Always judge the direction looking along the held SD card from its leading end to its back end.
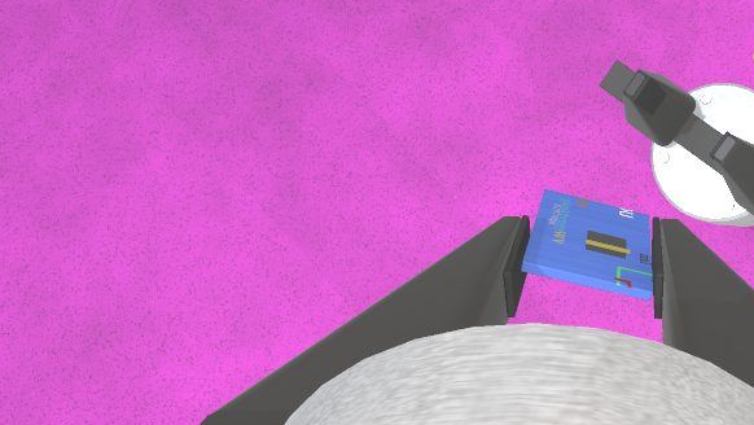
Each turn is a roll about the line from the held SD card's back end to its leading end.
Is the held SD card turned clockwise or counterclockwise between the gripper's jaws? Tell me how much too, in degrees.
Counterclockwise, 15 degrees
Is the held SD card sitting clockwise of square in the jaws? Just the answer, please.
No
